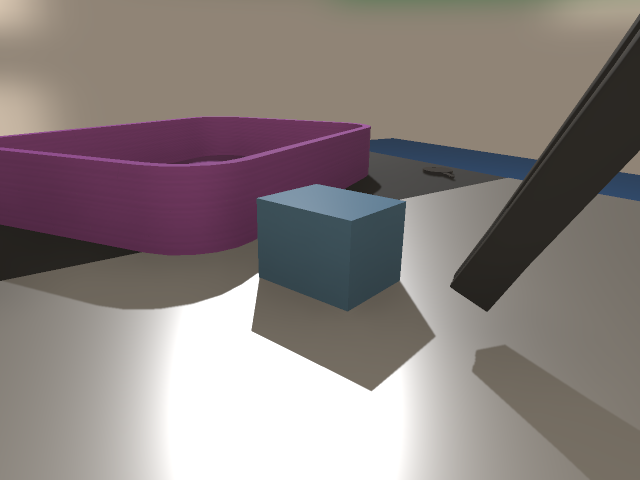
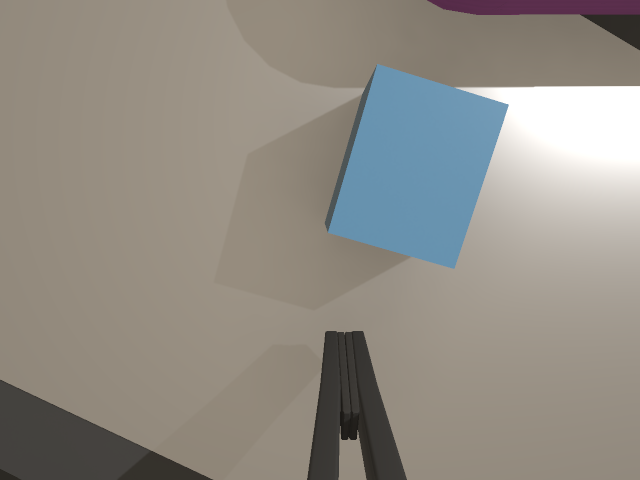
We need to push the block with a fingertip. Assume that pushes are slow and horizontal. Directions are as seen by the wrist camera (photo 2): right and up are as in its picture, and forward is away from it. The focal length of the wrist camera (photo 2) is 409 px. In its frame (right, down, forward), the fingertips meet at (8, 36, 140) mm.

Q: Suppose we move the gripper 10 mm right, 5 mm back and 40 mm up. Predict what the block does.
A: It slides along with almost no turn.

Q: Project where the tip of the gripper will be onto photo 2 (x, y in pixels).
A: (375, 226)
